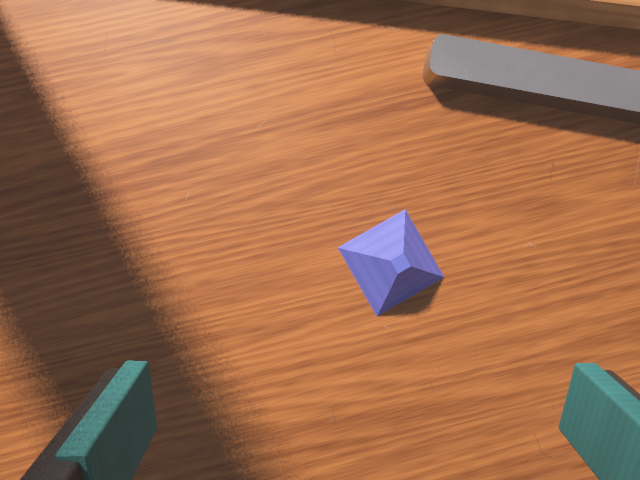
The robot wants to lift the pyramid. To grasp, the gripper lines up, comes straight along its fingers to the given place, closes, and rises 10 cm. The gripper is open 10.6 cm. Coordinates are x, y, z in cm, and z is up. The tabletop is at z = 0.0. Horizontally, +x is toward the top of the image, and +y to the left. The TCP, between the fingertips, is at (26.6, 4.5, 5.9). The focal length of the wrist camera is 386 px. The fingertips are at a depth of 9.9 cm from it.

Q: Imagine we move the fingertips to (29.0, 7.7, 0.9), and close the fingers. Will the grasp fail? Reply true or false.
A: true
